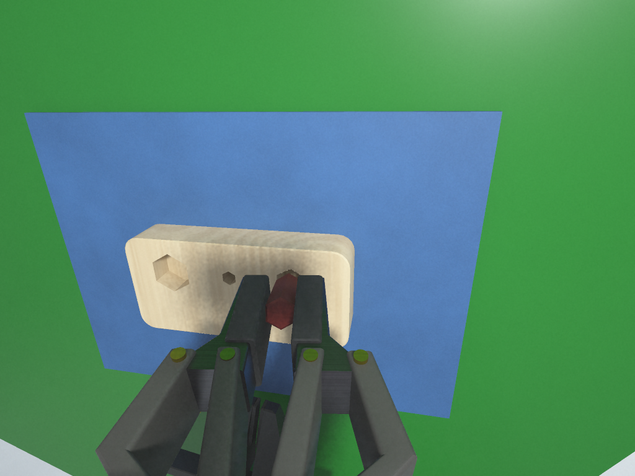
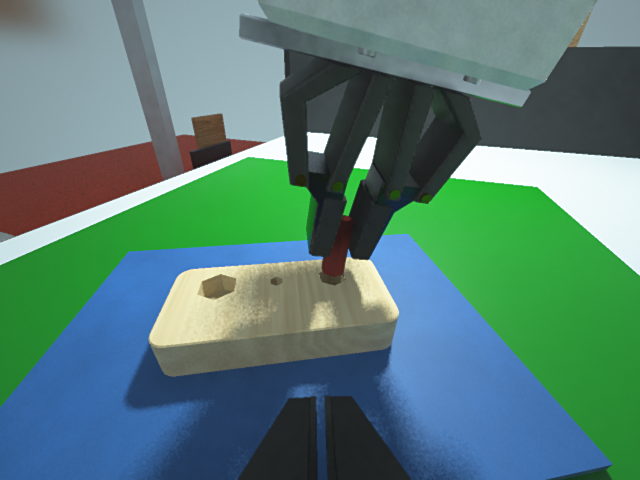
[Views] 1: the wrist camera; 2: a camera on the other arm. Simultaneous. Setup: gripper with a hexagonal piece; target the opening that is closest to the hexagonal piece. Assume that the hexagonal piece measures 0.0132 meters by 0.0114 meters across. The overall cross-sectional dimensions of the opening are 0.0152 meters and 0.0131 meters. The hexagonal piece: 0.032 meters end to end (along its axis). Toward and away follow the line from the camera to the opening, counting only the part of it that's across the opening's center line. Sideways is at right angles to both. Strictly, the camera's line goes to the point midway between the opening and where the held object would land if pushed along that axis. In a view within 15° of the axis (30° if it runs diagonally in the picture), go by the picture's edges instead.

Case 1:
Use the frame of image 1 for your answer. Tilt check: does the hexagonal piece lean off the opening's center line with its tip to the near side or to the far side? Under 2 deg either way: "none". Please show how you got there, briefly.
If it were straight, the hexagonal piece would be seen about 34° from end-on
It's seen about 20° from end-on
Its tail end leans 34 - 20 = 14° to the near side, so its tip points to the far side
=> Far side

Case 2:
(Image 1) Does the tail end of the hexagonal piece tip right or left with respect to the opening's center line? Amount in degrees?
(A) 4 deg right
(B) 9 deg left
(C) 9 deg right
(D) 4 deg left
A
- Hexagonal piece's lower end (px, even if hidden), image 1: (289, 286)
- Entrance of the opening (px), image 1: (291, 283)
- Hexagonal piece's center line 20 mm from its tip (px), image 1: (284, 302)
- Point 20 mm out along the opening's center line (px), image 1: (278, 307)
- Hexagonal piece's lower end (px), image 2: (331, 272)
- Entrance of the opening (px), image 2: (332, 276)
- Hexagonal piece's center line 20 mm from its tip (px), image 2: (338, 238)
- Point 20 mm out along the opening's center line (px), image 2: (333, 246)
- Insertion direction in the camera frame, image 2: [-0.02, 0.86, 0.51]
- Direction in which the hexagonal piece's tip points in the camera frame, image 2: [-0.15, 0.94, 0.30]
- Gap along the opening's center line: 2.8 mm
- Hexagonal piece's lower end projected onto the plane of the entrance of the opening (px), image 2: (331, 276)
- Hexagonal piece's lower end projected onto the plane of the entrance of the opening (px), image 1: (290, 283)

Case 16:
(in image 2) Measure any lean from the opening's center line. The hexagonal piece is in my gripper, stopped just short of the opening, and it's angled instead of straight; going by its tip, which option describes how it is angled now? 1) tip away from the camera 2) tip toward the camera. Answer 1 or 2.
2

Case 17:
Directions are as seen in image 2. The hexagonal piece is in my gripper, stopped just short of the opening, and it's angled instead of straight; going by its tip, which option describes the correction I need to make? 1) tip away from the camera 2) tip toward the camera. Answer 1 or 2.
1
